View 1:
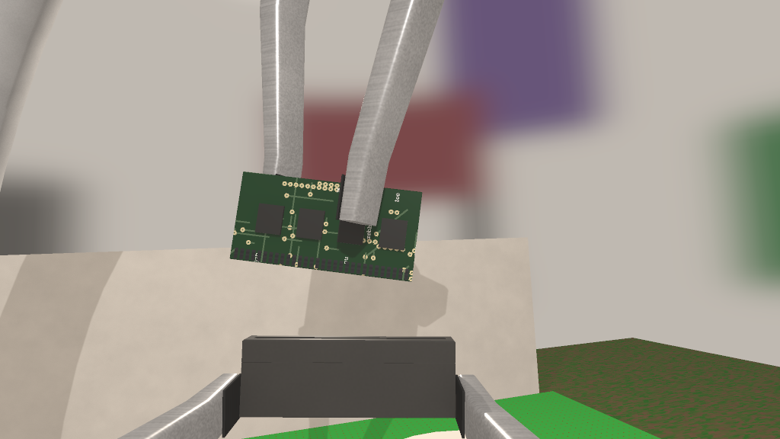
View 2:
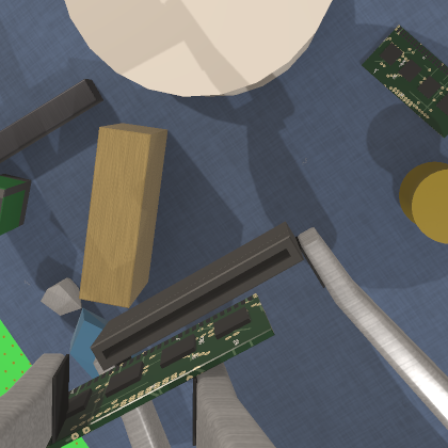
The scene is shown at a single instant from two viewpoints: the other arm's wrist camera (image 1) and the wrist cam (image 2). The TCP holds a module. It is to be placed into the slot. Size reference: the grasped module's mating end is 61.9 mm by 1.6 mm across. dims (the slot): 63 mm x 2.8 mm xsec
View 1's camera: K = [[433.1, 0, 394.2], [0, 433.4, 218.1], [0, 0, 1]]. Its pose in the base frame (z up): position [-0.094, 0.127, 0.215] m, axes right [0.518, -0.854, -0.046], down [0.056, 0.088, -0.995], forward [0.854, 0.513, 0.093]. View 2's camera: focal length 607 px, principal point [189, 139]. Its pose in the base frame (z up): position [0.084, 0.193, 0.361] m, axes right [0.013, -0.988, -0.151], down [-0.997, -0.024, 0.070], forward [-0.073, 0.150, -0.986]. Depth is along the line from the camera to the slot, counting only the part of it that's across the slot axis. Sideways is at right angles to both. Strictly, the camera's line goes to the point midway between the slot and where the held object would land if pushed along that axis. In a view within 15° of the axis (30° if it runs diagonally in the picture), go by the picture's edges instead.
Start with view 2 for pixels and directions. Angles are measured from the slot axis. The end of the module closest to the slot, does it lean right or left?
It leans left.
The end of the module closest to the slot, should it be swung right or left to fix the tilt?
It should be swung right.
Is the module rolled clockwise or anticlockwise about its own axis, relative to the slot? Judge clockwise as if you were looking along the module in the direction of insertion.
clockwise
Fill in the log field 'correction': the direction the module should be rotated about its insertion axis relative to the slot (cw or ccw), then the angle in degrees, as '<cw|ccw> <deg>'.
ccw 3.0
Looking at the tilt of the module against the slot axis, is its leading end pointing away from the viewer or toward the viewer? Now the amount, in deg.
4.7 degrees away
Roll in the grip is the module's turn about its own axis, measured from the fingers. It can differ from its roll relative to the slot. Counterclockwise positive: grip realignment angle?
-28.5°
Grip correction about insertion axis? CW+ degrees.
+28.5°
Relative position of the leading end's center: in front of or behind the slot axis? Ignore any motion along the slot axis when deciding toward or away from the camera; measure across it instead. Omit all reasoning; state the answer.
behind
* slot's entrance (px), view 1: [350, 338]
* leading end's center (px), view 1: [320, 270]
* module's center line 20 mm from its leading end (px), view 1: [328, 211]
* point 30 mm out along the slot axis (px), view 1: [351, 247]
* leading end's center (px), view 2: [151, 351]
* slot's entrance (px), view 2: [194, 305]
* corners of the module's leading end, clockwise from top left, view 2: [46, 402], [252, 294], [255, 300], [49, 408]
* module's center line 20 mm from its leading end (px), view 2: [145, 382]
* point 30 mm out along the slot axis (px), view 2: [182, 343]
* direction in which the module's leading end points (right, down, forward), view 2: [0.00, 0.01, 1.00]
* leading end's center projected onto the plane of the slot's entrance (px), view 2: [164, 322]
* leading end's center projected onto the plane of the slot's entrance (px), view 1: [318, 337]
